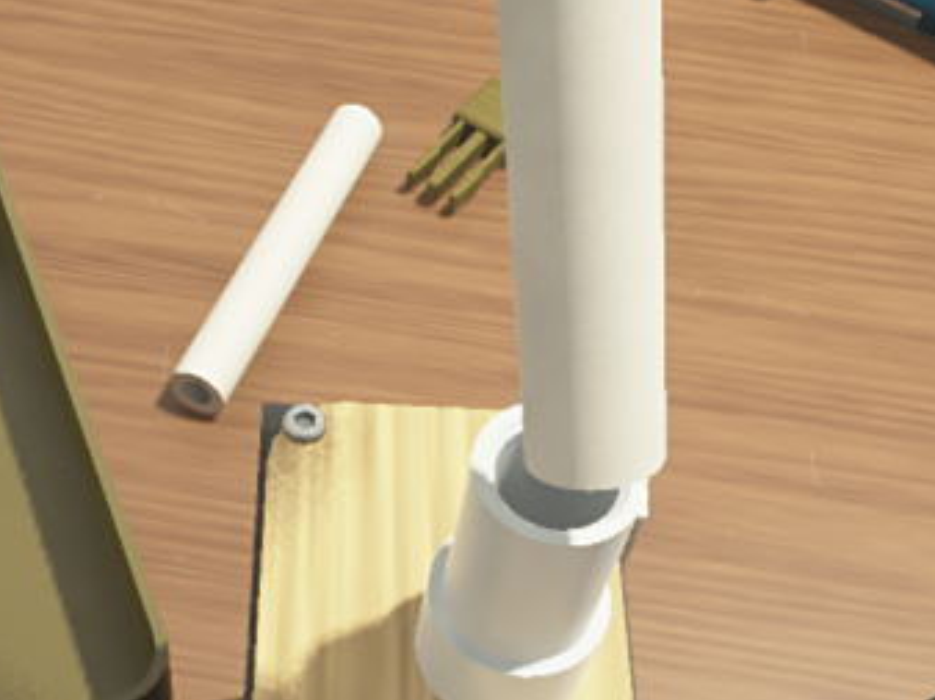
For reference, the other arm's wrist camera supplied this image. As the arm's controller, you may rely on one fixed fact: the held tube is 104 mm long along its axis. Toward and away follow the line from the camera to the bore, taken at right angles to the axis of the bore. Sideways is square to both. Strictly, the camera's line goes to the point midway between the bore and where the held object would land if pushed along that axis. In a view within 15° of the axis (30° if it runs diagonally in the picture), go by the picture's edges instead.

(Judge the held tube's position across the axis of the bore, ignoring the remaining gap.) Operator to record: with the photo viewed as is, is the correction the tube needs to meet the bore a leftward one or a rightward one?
Leftward
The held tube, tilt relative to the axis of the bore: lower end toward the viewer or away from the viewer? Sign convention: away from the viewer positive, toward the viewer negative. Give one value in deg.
-23
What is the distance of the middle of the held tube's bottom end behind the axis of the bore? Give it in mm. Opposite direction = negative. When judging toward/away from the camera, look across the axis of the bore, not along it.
-8
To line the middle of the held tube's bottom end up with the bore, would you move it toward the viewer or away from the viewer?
Away
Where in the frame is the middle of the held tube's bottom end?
(594,456)
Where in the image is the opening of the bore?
(558,470)
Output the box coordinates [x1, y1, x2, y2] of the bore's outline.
[495, 419, 622, 524]
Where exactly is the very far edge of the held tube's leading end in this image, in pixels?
(612,425)
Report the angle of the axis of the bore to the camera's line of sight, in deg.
36°
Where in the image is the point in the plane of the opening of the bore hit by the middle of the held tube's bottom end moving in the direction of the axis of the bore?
(567,530)
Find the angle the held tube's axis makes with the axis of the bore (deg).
29°
